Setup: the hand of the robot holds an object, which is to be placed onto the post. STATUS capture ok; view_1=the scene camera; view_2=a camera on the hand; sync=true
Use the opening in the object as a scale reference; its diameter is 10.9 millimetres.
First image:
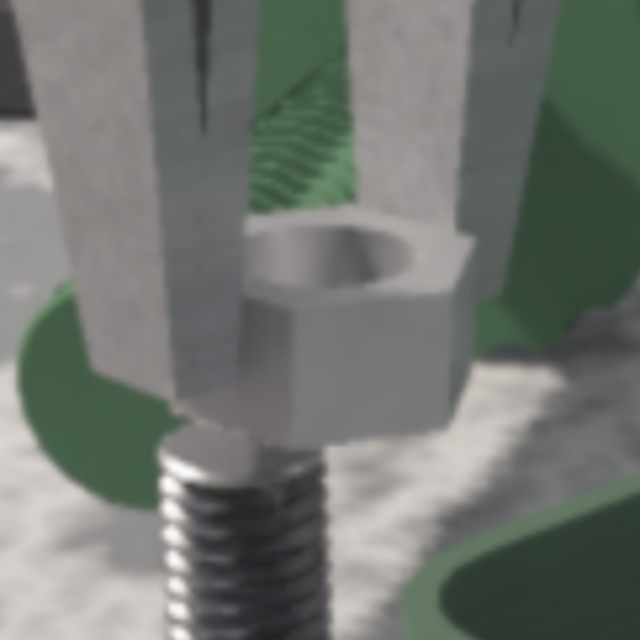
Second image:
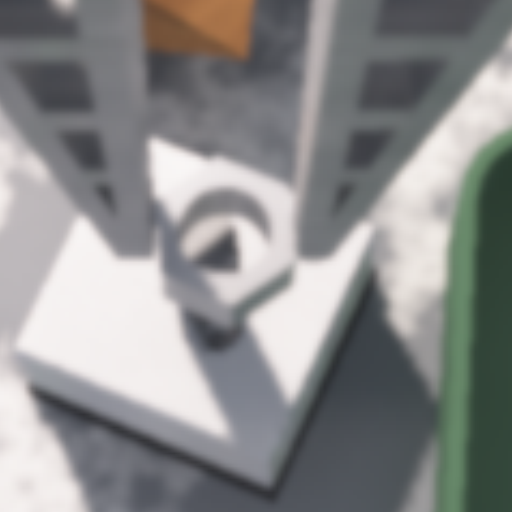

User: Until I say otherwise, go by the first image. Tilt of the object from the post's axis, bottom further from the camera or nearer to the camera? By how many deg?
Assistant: nearer, 2°
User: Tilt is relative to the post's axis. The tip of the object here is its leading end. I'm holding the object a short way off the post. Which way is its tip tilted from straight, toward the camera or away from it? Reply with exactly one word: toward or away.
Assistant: toward
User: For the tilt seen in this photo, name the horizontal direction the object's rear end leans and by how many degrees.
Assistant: Right, 2°
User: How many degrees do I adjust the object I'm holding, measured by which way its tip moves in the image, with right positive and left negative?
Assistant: 2°
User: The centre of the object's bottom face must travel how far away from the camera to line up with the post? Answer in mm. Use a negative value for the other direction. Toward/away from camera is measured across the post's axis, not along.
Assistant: 0
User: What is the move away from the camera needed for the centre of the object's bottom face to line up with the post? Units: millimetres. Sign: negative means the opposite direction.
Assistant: 0
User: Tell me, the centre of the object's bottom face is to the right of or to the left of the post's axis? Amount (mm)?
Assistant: right, 5 mm
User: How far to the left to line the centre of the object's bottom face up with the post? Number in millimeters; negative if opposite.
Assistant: 5
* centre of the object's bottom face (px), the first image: (322, 395)
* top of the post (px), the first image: (242, 444)
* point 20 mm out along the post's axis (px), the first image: (229, 118)
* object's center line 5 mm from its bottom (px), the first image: (323, 313)
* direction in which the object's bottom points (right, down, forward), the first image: [0.00, 0.95, 0.32]
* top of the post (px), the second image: (200, 240)
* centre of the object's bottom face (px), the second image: (224, 257)
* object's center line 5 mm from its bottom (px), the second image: (224, 241)
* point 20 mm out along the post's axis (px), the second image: (190, 171)
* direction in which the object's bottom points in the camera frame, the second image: [0.05, 0.20, 0.98]
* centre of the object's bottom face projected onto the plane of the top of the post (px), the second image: (225, 267)
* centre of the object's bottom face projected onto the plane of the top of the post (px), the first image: (324, 444)
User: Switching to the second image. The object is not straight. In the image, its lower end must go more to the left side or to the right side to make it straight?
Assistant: right
